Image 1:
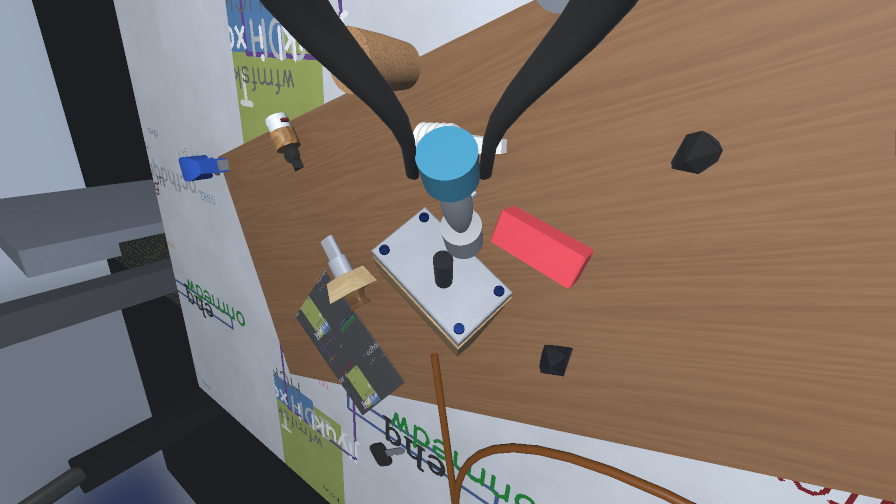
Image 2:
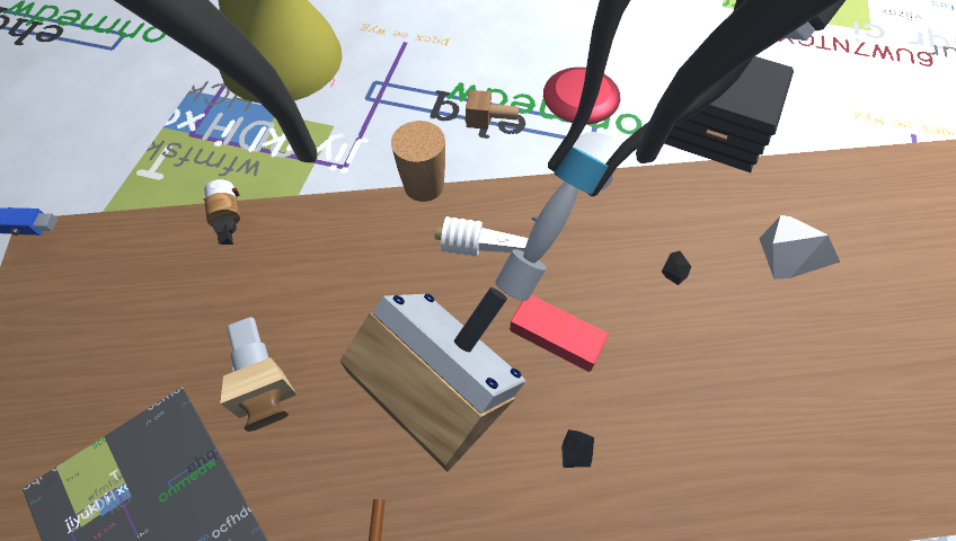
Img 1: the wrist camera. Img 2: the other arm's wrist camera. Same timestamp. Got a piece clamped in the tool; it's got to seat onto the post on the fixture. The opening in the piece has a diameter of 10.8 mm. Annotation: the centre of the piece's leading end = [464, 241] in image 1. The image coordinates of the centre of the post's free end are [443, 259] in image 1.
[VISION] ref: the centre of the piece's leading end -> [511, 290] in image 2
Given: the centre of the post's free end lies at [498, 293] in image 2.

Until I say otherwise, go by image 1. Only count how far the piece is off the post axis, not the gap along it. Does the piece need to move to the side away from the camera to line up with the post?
No

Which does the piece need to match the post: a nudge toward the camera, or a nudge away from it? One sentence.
It needs a nudge toward the camera.

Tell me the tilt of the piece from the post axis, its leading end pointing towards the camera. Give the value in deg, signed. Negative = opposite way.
-1

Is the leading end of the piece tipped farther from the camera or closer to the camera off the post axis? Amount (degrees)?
1 deg farther

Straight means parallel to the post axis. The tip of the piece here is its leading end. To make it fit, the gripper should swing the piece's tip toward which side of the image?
Left
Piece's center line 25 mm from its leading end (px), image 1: [459, 219]
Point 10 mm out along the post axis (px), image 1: [442, 252]
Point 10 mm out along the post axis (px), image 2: [510, 276]
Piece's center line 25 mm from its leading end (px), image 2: [536, 247]
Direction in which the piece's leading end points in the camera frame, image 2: [-0.46, 0.84, 0.29]
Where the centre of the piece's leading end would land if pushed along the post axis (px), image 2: [509, 293]
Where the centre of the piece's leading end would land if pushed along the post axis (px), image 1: [463, 242]
